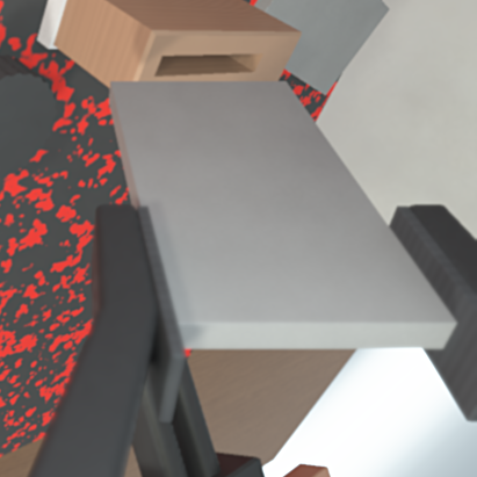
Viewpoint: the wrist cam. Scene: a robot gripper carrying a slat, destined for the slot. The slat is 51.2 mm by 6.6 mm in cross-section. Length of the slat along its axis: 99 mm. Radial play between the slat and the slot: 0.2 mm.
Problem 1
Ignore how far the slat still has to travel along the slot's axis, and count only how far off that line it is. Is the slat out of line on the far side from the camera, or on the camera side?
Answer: On the camera side, 22.7 mm.

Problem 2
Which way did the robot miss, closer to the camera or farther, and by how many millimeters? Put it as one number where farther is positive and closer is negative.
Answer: -22.7 mm

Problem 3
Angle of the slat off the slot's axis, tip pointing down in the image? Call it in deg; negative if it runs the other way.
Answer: -13

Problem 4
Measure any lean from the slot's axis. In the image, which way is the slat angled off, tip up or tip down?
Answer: Tip up

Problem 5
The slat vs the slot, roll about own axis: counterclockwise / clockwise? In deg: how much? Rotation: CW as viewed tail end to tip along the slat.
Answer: 15° counterclockwise

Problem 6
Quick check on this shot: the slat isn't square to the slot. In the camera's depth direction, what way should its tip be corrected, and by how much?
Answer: Toward the camera, 31°

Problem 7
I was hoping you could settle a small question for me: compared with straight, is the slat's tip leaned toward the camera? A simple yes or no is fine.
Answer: No

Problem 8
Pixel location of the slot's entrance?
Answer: (211, 64)

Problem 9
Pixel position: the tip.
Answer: (196, 91)

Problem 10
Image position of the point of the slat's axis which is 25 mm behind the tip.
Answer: (215, 133)

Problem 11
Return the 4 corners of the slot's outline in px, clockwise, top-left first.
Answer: (162, 55), (263, 53), (254, 72), (153, 76)

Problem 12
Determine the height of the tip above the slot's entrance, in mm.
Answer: 15.7

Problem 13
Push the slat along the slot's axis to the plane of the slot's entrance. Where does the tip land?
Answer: (160, 66)

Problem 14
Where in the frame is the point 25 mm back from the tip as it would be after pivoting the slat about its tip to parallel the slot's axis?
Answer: (259, 134)

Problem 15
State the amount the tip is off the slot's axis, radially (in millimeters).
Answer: 24.4
